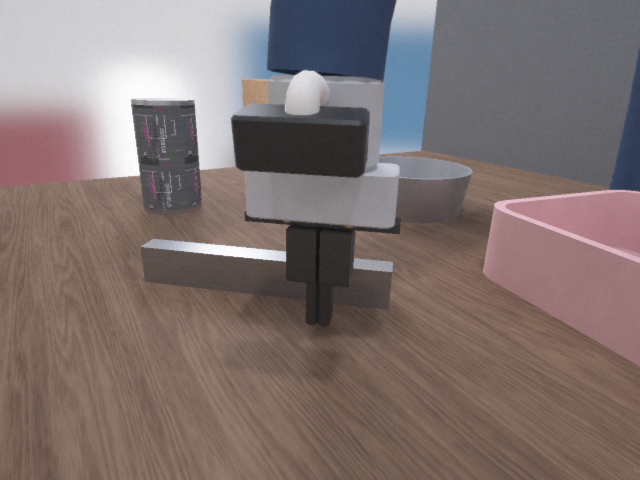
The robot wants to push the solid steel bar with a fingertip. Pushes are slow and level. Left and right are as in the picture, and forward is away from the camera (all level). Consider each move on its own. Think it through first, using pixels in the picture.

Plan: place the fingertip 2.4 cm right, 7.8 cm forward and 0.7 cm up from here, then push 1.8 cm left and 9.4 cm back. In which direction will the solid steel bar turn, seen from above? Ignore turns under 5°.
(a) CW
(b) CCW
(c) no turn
Center of mass: [264, 272]
Path: [350, 260] to [329, 323]
Looking along the push, its line passes 5.8 cm left of the center of mass.
Pushing on the left turns it clockwise.
Answer: a

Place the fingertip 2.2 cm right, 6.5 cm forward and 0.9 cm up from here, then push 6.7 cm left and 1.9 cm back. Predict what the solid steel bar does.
Center of mass: [264, 272]
Path: [348, 264] to [257, 273]
Looking along the push, its line passes 0.2 cm left of the center of mass.
The fingertip meets that side 63° from head-on, so it slides along it, and the force ends up left of the center of mass.
That turns it clockwise.
Answer: It slides, and turns clockwise by about 10° (seen from above).
